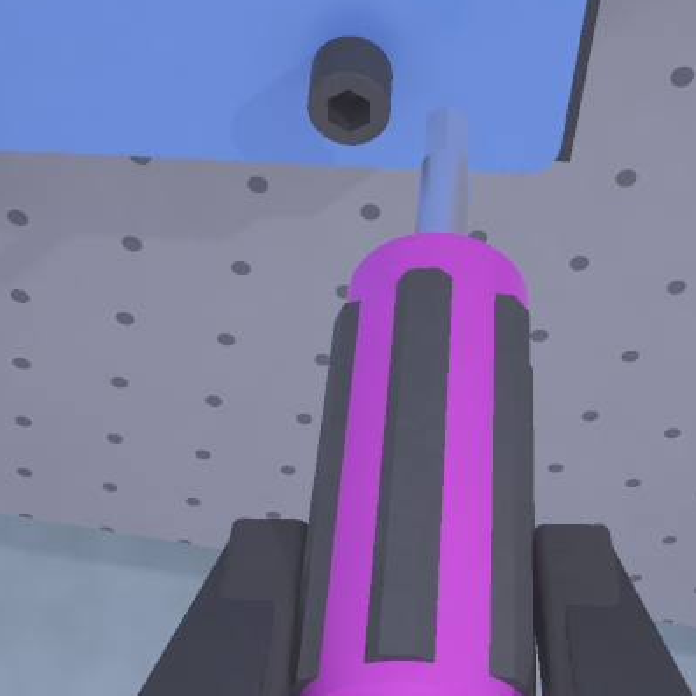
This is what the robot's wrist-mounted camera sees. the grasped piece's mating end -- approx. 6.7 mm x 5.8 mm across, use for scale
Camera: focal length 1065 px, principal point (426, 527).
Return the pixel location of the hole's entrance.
(348, 111)
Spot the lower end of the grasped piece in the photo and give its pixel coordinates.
(447, 124)
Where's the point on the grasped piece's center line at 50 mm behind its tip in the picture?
(432, 399)
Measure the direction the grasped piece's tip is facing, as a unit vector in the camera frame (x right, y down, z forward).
[0.05, -0.83, 0.55]
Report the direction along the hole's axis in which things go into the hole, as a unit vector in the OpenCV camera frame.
[0.01, -0.83, 0.55]
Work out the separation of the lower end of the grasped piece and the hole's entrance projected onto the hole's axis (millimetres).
4.2 mm
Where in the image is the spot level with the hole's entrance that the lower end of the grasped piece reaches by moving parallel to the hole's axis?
(448, 105)
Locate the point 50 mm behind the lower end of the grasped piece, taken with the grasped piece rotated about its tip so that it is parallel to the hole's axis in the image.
(447, 400)
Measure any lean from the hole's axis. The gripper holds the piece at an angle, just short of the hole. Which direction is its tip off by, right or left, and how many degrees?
Right, 1.9 degrees
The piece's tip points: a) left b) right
b
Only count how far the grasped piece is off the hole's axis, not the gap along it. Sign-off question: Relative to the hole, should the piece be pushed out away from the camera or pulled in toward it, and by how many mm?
Out away from the camera, 1.9 mm
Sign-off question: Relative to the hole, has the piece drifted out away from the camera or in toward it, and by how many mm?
In toward the camera, 1.9 mm
